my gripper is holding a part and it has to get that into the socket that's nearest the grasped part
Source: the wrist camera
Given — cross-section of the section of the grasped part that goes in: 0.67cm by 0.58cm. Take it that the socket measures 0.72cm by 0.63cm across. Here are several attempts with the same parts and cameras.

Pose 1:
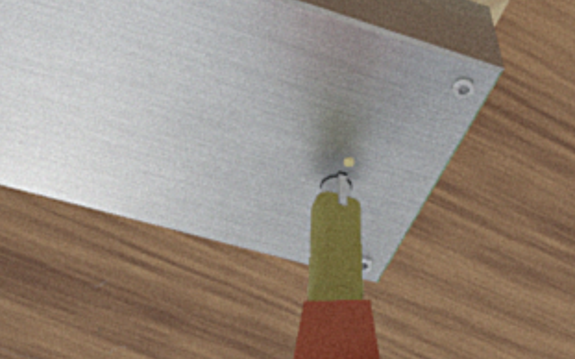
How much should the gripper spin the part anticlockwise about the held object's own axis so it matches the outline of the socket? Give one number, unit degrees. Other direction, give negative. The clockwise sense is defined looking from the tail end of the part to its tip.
0
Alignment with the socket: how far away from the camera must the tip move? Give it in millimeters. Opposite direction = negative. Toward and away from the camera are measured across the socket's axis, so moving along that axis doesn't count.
0
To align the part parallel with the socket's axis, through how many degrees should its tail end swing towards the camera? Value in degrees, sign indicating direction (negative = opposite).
0
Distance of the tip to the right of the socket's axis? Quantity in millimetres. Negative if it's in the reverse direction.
0

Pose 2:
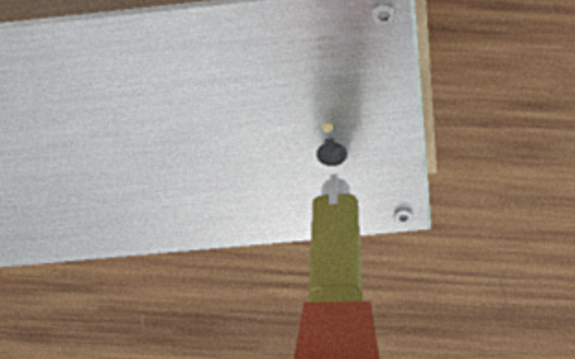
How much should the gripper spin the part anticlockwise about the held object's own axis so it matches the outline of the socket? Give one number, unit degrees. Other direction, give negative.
0
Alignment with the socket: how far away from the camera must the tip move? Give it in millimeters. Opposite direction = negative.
-4
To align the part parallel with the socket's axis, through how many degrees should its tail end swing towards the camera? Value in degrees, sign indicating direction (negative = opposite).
0
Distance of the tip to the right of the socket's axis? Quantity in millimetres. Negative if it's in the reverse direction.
1

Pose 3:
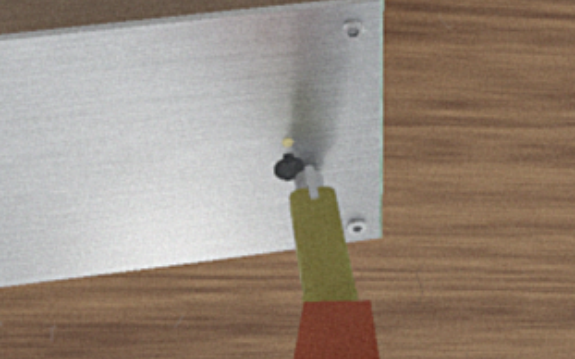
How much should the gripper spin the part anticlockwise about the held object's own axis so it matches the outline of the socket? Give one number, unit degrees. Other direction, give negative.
2
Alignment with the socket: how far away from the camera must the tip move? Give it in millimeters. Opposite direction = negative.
-2
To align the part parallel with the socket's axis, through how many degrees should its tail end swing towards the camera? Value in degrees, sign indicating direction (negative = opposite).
2
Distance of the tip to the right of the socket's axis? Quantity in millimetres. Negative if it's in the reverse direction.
3

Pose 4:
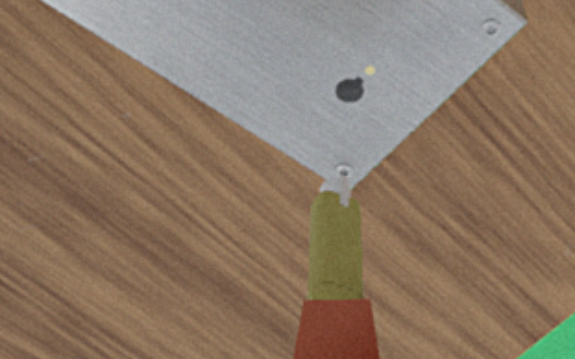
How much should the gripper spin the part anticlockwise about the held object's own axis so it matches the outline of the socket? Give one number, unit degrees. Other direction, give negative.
-12
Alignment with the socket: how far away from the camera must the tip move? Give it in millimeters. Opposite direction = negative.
-4
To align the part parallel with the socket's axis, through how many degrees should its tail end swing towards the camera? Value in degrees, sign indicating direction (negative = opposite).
2
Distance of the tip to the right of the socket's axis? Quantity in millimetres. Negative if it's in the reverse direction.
-3

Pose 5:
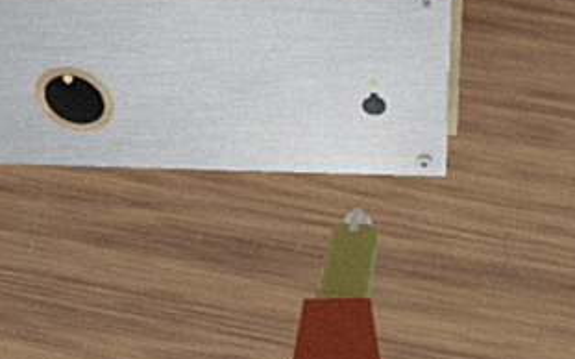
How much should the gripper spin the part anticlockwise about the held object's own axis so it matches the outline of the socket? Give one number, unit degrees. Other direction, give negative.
1
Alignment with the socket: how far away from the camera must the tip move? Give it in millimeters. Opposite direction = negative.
10
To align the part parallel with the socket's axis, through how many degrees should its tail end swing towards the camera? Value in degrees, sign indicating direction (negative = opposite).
-13

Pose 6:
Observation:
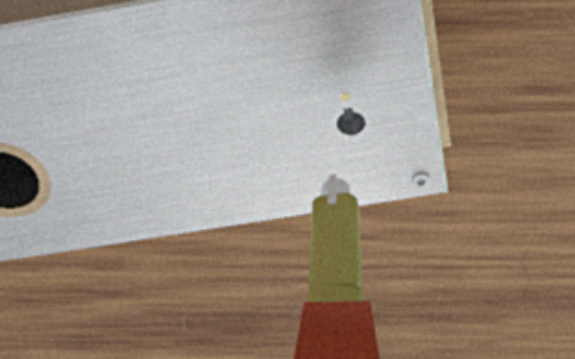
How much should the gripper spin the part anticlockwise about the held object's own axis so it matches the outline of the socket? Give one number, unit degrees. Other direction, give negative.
1
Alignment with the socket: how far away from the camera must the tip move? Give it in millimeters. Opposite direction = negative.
-1
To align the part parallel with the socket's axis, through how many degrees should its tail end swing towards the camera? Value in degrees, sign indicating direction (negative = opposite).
3
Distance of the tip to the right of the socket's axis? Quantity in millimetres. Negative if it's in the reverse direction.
-4

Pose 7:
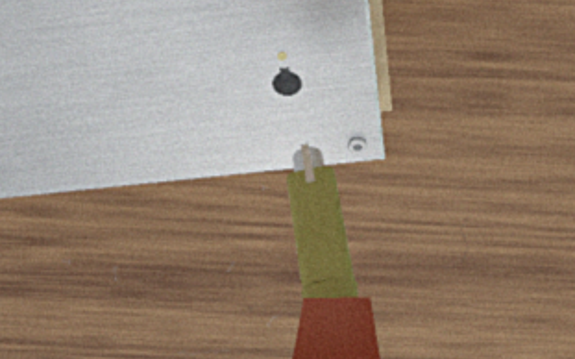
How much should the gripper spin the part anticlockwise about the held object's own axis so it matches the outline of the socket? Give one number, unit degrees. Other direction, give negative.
-2
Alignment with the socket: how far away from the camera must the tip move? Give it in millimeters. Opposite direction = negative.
0
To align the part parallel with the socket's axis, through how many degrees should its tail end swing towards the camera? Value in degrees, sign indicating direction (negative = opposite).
14
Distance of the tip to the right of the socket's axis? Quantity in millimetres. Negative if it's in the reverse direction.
4

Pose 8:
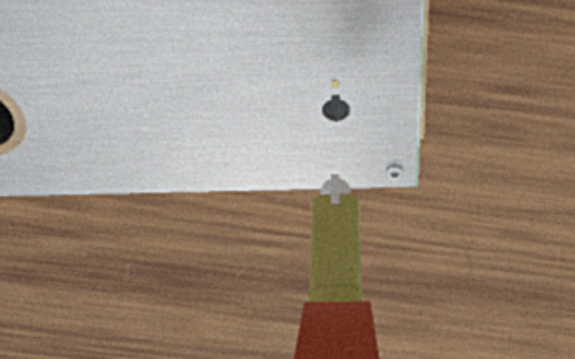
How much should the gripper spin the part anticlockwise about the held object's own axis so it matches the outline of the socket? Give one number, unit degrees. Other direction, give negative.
0
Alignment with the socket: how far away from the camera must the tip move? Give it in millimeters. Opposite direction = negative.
0
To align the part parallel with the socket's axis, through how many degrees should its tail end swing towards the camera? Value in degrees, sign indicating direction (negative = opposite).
0
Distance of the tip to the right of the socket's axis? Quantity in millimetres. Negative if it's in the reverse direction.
0
